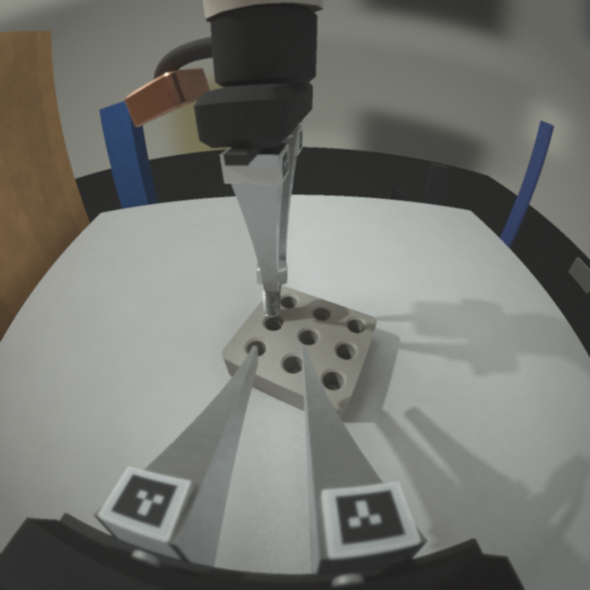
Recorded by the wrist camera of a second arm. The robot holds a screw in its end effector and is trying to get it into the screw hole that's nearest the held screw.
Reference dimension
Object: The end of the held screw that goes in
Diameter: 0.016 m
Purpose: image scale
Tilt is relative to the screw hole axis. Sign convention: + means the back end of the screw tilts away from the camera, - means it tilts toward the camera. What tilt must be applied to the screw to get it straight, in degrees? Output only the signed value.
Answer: -10
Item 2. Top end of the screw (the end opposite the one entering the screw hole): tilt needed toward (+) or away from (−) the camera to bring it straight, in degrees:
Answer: 10°
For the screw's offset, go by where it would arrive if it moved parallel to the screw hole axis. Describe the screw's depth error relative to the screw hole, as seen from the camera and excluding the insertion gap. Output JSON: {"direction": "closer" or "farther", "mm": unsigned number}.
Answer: {"direction": "farther", "mm": 8}
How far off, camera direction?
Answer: 8 mm too far from the camera.
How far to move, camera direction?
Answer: 8 mm toward the camera.
